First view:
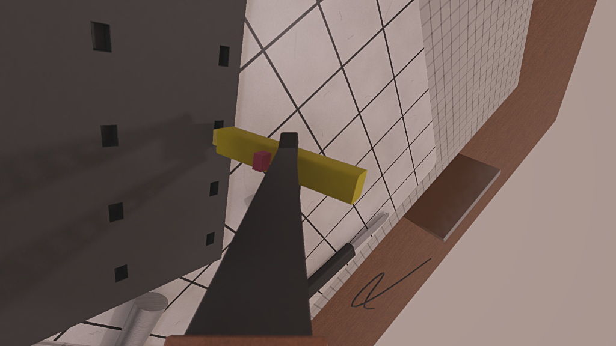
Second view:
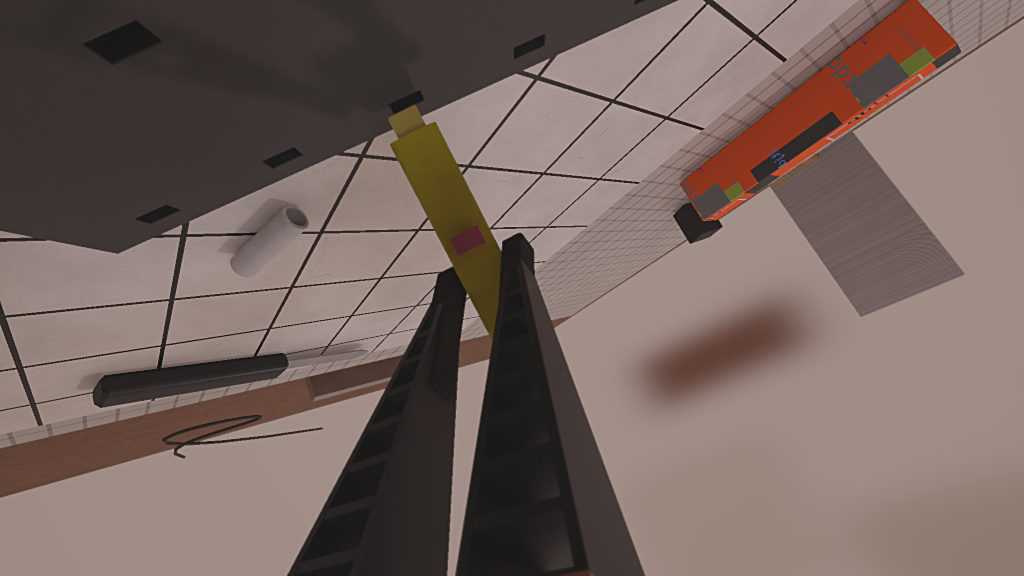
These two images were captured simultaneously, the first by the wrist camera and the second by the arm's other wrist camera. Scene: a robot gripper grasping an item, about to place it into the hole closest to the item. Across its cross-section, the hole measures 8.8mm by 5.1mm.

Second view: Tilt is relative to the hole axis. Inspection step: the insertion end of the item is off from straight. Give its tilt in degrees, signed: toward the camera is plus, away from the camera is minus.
13°
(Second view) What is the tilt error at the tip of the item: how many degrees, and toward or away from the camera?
13° toward the camera
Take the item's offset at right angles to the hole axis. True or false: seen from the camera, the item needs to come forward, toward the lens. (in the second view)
False
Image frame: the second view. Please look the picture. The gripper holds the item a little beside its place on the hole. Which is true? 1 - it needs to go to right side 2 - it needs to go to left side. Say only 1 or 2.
1
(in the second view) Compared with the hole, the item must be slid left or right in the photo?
Right
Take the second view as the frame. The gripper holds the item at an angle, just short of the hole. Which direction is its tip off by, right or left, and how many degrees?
Left, 3 degrees
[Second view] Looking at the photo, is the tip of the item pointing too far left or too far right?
It's pointing too far left.
